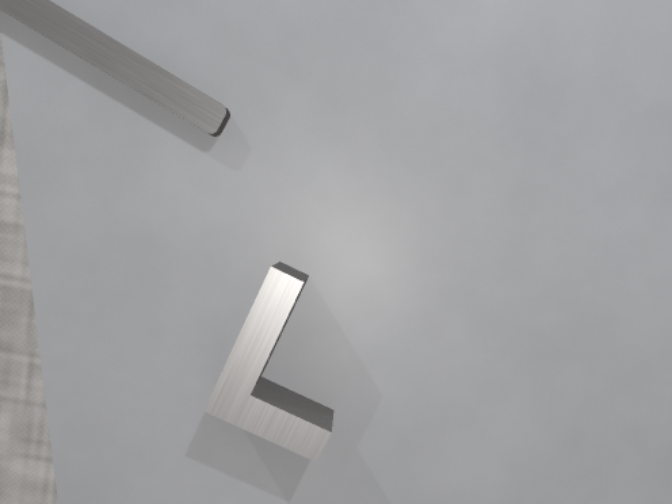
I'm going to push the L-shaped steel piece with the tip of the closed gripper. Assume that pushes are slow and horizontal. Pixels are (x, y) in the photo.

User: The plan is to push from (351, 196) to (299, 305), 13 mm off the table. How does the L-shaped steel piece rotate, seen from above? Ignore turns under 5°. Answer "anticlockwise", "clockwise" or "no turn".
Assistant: no turn
